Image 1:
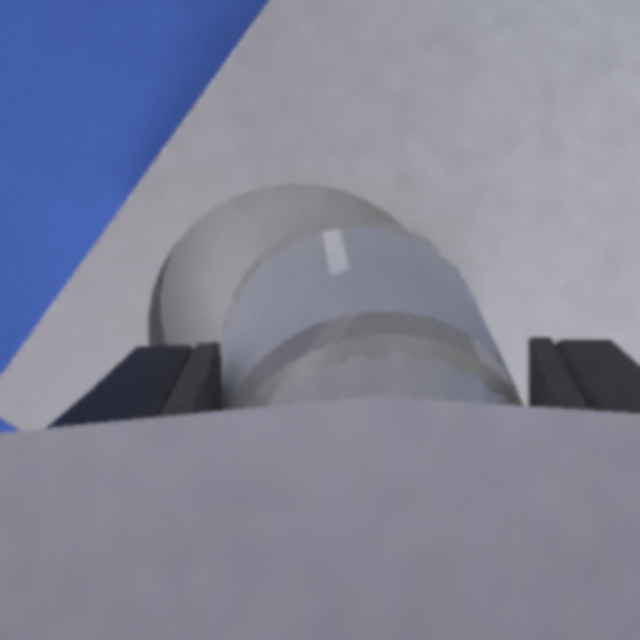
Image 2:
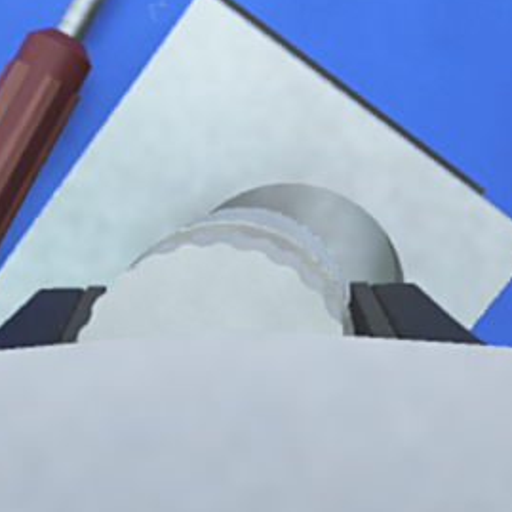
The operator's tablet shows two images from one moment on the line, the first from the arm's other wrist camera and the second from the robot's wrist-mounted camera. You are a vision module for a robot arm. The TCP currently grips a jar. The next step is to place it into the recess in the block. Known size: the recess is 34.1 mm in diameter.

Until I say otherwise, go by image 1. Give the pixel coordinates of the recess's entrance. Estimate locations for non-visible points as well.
(297,330)
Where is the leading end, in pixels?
(350,331)
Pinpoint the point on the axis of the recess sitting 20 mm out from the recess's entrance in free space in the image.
(291,389)
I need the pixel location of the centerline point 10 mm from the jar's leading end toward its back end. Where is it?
(358,371)
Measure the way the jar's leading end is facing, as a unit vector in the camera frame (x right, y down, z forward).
[-0.12, -0.30, 0.94]
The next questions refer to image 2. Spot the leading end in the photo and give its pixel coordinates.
(247,305)
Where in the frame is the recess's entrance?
(288,298)
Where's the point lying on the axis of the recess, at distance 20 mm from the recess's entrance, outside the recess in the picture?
(295,347)
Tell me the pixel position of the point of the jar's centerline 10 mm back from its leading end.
(242,317)
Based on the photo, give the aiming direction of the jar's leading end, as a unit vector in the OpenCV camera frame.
[0.08, -0.01, 1.00]
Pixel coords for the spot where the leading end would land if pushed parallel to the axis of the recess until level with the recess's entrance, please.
(247,300)
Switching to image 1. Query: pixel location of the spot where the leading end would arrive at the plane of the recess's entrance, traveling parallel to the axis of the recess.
(349,326)
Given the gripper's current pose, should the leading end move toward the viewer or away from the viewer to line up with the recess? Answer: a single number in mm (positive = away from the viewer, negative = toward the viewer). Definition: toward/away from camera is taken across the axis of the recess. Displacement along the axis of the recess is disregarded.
0.7
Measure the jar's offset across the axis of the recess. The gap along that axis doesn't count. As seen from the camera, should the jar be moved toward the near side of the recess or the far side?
far
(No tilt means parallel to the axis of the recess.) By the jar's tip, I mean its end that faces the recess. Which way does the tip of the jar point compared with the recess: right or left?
Left
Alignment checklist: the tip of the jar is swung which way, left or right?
left
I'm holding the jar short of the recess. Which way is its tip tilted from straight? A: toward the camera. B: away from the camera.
A
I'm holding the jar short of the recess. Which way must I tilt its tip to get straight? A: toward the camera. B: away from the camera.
B
